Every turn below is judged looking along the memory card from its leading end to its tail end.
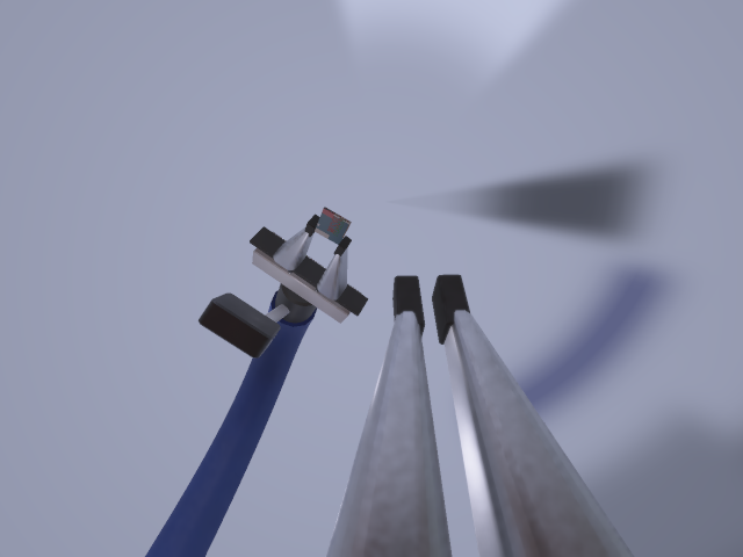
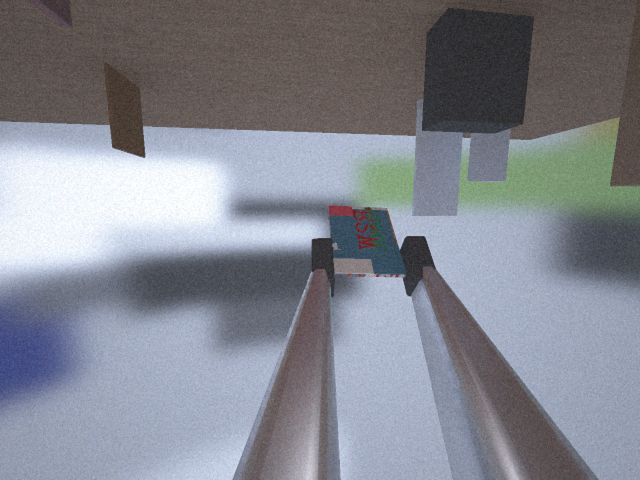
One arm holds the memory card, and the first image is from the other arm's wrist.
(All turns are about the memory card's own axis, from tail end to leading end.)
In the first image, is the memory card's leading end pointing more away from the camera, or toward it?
toward

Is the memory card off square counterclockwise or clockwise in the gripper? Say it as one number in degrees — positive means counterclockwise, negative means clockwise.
6
